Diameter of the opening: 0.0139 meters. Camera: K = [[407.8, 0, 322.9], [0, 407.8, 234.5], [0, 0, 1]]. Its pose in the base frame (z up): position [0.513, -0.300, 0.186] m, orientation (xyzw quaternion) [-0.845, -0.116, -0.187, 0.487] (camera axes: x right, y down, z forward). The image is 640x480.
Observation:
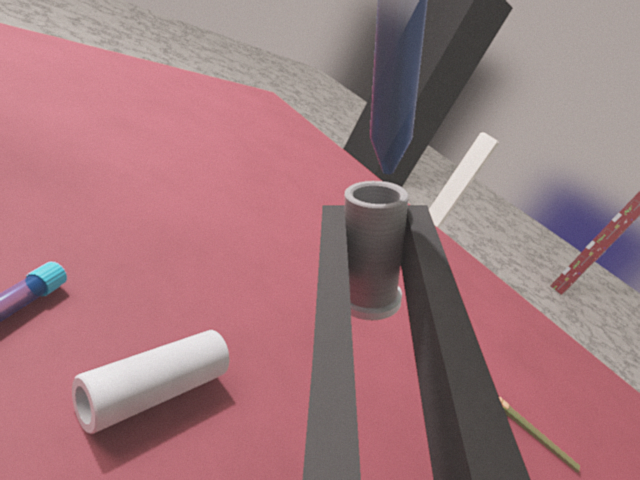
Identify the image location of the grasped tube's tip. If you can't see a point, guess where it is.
x=387, y=172
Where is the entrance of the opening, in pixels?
x=376, y=192
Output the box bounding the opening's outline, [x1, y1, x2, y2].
[352, 183, 400, 203]
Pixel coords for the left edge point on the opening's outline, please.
x=352, y=191
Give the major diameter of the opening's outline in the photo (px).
49 px
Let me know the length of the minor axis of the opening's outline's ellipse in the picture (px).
20 px
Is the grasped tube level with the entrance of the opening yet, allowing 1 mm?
No
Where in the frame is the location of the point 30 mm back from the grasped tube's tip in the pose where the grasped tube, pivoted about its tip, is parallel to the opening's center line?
x=397, y=54
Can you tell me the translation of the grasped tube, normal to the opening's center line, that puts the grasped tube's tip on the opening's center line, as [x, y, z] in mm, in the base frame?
[-2.3, 1.7, -1.1]
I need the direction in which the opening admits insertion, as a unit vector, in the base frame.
[0.43, 0.00, -0.90]
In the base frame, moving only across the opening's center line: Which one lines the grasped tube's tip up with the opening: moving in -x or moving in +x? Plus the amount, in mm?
-x, 2.3 mm
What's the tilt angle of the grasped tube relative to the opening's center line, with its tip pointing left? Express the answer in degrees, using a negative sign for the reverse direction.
0.0
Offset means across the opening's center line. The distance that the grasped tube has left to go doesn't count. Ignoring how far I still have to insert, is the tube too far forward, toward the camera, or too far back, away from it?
It's too far forward.
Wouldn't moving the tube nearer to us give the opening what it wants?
No
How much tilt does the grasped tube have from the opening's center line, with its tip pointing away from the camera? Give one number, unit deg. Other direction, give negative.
0.0
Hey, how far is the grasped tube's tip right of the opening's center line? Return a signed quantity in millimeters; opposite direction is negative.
2.7
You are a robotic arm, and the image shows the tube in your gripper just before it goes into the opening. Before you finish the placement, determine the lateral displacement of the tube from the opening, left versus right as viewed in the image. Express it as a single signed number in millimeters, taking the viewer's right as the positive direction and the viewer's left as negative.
+2.7 mm
